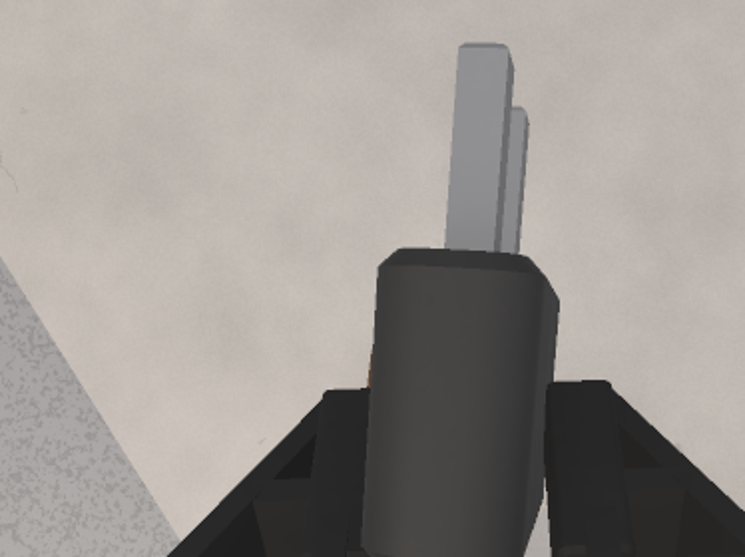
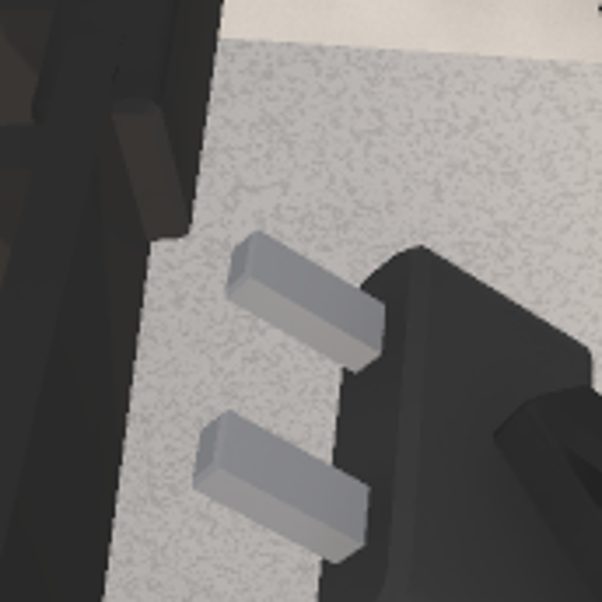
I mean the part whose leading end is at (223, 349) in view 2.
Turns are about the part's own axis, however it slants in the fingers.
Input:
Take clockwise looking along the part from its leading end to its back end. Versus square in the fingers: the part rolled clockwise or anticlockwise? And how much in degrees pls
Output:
Clockwise, 5°

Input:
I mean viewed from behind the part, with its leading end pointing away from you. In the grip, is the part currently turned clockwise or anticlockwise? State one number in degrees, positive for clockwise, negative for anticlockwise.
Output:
-5

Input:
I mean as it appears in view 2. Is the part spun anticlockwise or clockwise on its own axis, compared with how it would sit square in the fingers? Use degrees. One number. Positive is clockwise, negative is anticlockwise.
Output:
5

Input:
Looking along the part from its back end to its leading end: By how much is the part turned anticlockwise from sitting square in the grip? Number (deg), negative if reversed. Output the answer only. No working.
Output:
5
